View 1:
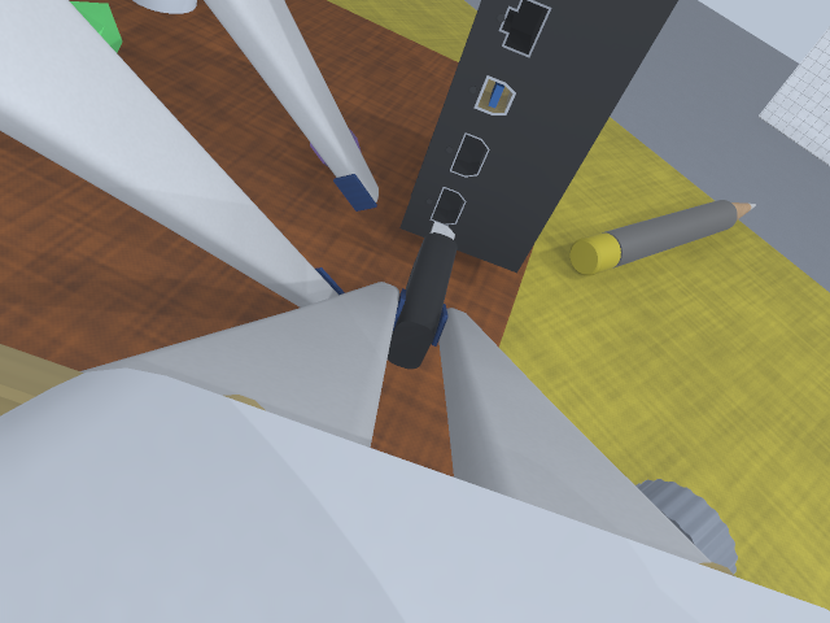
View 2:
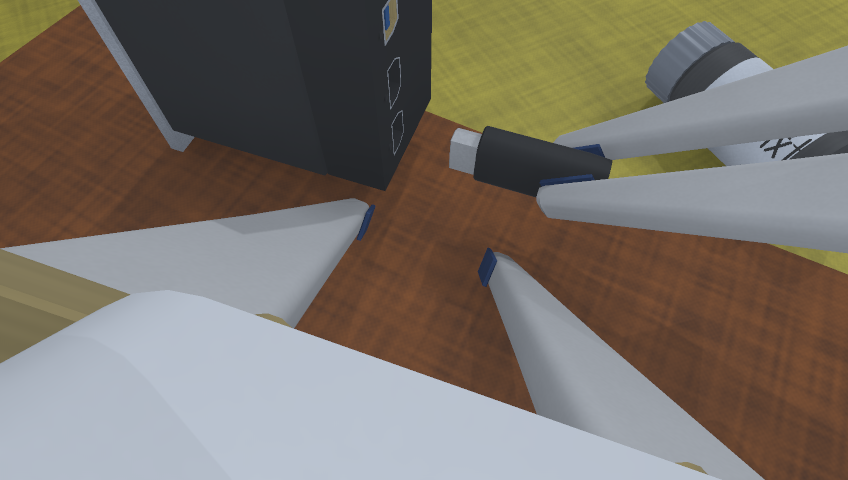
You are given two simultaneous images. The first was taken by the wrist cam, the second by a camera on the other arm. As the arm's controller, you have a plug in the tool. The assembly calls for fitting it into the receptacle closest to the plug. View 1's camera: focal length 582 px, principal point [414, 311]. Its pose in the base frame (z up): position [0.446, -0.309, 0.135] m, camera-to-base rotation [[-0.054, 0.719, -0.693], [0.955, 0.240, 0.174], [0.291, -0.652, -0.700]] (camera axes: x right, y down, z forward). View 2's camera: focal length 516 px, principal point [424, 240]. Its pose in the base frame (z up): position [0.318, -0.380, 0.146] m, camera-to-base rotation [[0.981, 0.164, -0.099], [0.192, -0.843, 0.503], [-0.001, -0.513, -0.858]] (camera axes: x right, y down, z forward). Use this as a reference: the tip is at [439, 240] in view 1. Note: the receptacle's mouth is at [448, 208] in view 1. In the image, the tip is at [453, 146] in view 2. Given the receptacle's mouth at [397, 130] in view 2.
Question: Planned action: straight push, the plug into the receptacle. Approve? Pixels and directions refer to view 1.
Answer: Yes. It's lined up and straight, so guide it straight in.
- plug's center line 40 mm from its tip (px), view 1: [413, 332]
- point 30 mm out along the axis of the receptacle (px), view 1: [432, 264]
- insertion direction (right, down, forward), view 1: [0.20, -0.67, 0.71]
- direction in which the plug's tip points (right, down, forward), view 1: [0.20, -0.68, 0.71]
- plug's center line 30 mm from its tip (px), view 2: [550, 172]
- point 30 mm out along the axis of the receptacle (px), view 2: [491, 156]
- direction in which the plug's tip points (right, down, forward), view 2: [-0.94, -0.29, 0.17]
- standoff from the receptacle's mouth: 18 mm
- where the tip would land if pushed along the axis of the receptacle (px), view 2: [397, 130]
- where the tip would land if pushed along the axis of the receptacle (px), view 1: [448, 208]
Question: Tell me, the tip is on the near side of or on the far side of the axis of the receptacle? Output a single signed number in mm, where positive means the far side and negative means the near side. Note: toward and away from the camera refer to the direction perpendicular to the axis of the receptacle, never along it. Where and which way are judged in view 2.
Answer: 0
